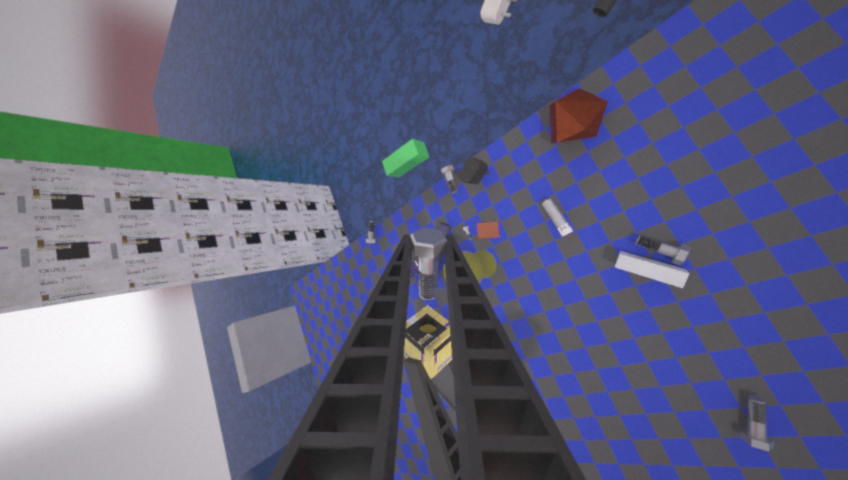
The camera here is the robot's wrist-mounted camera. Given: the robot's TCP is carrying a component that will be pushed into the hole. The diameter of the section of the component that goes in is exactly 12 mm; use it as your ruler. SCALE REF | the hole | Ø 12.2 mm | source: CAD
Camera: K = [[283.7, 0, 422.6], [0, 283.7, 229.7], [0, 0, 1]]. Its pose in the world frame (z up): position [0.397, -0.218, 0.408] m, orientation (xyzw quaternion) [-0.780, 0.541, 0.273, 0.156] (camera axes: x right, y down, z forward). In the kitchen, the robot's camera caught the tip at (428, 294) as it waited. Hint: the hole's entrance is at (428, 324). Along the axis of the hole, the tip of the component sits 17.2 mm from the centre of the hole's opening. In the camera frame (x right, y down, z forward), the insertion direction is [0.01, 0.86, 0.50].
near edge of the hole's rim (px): (428, 332)
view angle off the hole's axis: 41°
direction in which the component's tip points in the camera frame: [0.01, 0.86, 0.50]
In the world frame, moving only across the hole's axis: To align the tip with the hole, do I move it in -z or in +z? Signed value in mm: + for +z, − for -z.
7
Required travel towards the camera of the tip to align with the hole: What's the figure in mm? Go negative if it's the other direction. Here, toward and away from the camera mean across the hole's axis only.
10
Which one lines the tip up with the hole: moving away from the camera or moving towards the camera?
towards
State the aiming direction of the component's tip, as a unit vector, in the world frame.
[-0.93, -0.05, -0.36]
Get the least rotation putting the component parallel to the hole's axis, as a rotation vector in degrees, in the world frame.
[0, 0, 0]
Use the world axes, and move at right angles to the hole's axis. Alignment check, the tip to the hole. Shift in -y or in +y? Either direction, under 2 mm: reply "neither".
-y
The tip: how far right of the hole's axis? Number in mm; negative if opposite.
0
